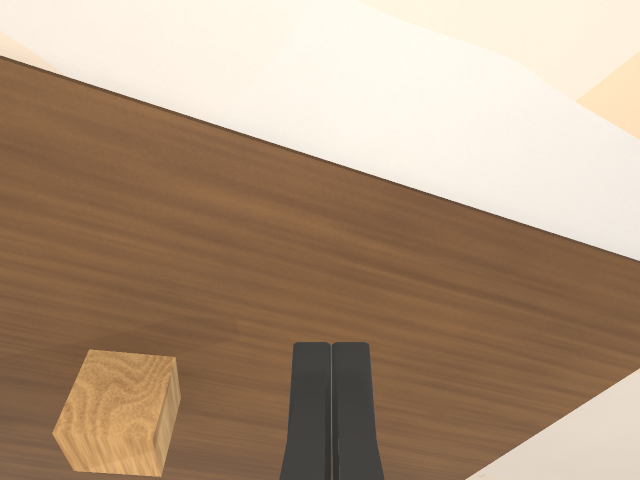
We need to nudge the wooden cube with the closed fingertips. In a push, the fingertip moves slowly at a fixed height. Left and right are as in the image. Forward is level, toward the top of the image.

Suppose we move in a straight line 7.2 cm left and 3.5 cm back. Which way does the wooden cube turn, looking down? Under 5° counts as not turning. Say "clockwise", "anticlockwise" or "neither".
anticlockwise

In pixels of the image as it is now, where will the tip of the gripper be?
[90, 416]
